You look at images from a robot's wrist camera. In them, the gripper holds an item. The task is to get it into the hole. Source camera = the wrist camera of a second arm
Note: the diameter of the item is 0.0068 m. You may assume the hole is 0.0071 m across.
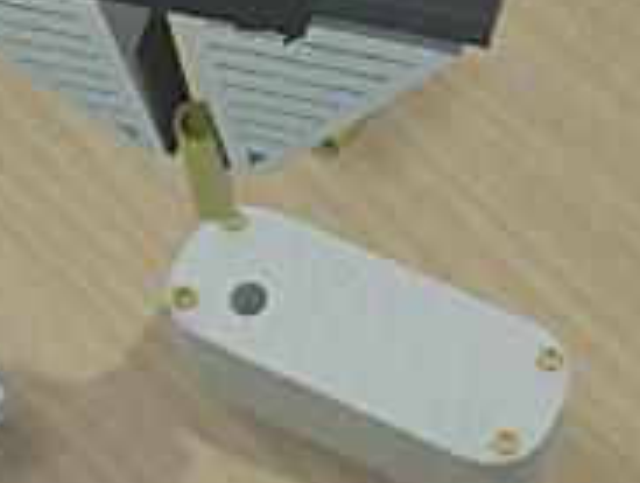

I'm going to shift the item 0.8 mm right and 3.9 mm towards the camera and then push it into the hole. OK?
No. Tilt the item's rear end 2° left and 12° away from the camera, pivoting on its lower end. Then make that move, and push it straight in.
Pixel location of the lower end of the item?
(214, 202)
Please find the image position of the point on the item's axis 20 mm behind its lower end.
(204, 154)
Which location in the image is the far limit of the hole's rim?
(243, 282)
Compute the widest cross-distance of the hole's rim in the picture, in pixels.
40
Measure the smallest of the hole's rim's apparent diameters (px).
35
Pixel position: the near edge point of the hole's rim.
(253, 315)
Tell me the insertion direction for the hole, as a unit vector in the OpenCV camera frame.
[0.02, 0.38, 0.92]
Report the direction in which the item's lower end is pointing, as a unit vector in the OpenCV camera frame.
[-0.07, 0.21, 0.98]
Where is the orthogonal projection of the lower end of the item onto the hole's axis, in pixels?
(225, 220)
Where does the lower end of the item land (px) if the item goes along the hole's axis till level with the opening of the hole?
(238, 281)
